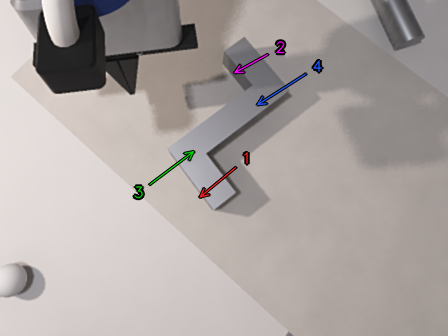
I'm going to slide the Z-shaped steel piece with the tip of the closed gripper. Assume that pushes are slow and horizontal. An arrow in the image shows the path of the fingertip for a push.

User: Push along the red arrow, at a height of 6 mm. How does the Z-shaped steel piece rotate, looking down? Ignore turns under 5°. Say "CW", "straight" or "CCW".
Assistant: CW
